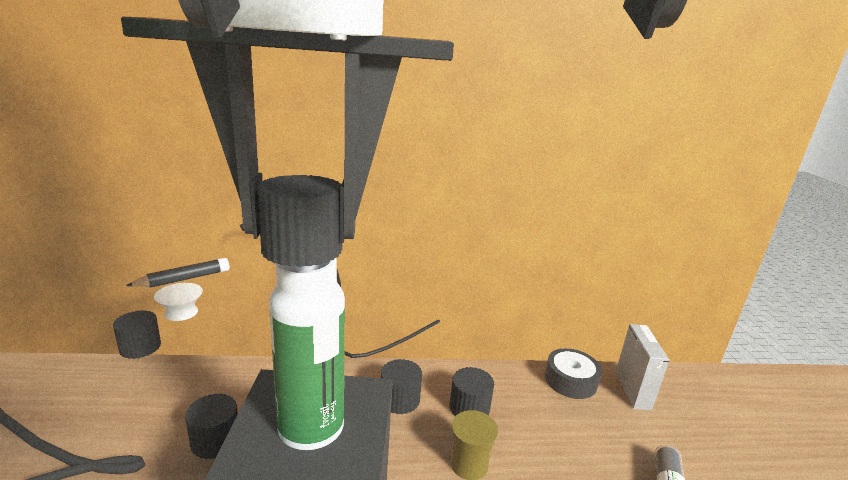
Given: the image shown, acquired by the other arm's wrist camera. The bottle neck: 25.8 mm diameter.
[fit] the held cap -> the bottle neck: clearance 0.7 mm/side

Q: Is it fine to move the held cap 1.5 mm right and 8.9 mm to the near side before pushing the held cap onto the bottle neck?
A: No. That move goes the wrong way. Swing the held cap's tail end 2.6 deg to the near side, pivoting on its lower end. Shift the held cap 1.5 mm right and 8.9 mm to the far side. Then push it straight on.
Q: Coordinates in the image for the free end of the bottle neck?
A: (306, 259)
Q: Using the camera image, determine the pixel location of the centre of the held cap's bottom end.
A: (302, 249)
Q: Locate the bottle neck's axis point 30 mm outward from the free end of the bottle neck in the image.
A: (304, 194)
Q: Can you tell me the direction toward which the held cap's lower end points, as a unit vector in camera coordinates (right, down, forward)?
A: [-0.07, 0.93, 0.37]
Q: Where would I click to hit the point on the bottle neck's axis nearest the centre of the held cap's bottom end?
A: (305, 240)
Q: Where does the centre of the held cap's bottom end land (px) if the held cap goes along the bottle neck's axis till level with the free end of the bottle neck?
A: (303, 269)
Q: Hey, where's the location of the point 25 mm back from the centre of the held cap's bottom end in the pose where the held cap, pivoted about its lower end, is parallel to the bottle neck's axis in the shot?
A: (300, 192)
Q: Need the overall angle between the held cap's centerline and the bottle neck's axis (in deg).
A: 2.6 deg
